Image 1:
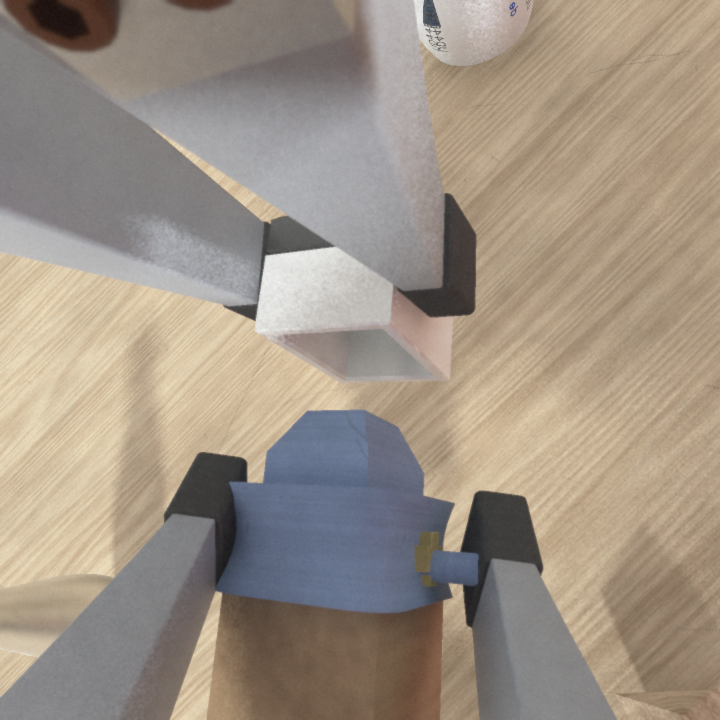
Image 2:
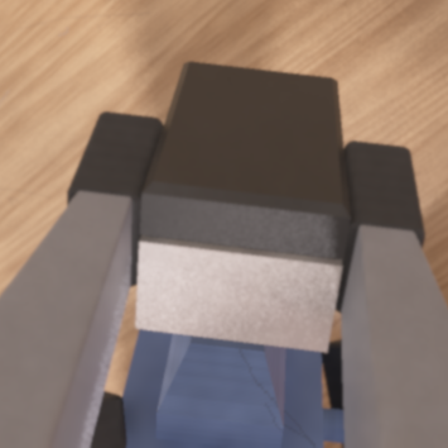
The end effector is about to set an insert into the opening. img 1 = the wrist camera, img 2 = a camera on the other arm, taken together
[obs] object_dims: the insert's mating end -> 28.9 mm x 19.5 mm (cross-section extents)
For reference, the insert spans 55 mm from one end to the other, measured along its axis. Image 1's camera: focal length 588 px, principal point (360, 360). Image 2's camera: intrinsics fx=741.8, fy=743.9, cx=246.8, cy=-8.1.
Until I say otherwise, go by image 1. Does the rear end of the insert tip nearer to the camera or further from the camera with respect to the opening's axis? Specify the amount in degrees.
1° further
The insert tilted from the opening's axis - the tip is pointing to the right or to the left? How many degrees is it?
1° left
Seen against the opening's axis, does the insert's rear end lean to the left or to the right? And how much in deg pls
1° right
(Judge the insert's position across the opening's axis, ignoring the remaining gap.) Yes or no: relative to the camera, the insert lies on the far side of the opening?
Yes
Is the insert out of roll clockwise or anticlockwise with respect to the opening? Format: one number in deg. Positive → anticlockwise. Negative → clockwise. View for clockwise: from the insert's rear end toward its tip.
0
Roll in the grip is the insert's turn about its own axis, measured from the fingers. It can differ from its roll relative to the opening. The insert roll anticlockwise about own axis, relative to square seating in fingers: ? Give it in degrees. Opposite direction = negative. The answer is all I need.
25
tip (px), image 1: (354, 418)
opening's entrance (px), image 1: (360, 358)
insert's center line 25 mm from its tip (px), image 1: (344, 554)
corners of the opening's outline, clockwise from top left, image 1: (276, 336), (380, 330), (432, 378), (345, 380)
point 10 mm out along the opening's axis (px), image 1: (355, 408)
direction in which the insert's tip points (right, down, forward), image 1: [0.07, -0.96, 0.27]
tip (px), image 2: (232, 304)
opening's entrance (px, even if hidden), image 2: (240, 252)
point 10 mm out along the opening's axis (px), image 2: (235, 300)
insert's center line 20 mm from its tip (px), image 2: (224, 390)
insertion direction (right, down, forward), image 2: [0.09, -0.92, -0.37]
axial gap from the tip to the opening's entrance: 12 mm
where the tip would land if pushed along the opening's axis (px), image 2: (238, 247)
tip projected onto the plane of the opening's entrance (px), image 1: (360, 360)
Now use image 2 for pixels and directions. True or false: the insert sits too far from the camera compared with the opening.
True
